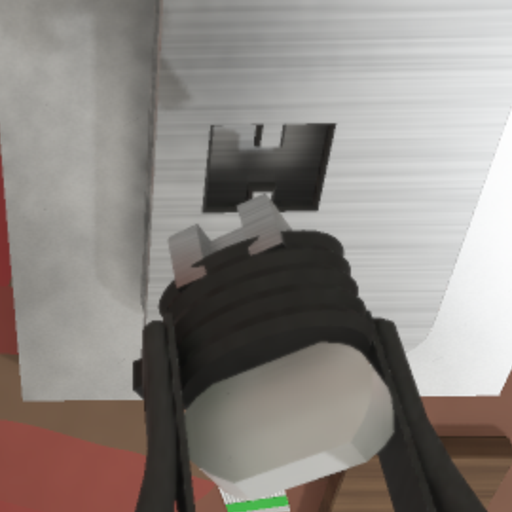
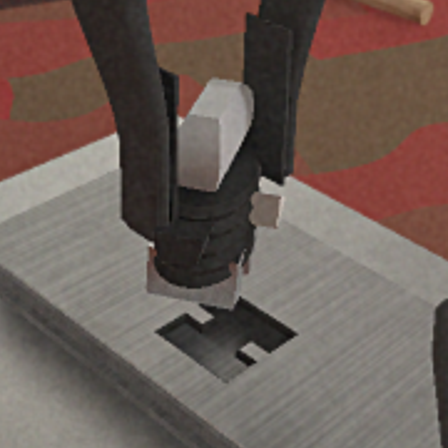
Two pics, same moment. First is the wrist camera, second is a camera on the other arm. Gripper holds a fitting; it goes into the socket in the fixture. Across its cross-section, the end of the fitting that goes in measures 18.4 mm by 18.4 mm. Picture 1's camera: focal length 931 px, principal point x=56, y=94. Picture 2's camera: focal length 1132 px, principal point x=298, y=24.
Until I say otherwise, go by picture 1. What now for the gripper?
Tilt the fitting's tail end 2.8° to the left, pivoting on its tip. Turn it 31.0° clockwise, as seen from its tail end. Move the fitting 7.5 mm to the right and 2.3 mm away from the viewer. Then slide it straight in.

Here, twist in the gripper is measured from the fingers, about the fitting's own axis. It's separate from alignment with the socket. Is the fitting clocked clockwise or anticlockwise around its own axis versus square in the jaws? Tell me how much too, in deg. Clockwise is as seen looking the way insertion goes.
anticlockwise, 31.0°
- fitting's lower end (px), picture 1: x=239, y=244
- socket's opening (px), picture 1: x=266, y=170
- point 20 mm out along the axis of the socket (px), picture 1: x=286, y=251
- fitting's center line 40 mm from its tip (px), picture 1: x=297, y=462
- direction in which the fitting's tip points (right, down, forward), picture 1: [-0.05, -0.62, 0.78]
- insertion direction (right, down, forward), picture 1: [0.00, -0.62, 0.78]
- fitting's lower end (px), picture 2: x=201, y=277
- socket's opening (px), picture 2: x=226, y=332
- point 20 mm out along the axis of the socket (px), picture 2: x=230, y=257
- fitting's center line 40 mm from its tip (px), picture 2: x=215, y=104
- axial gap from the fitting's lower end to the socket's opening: 18.6 mm
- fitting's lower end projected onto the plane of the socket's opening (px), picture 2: x=199, y=348
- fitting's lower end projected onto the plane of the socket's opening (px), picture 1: x=224, y=169

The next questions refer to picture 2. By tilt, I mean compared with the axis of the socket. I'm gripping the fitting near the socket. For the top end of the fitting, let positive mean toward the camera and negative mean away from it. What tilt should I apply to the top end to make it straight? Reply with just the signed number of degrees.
2.0

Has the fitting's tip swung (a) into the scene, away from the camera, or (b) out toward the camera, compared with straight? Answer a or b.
b
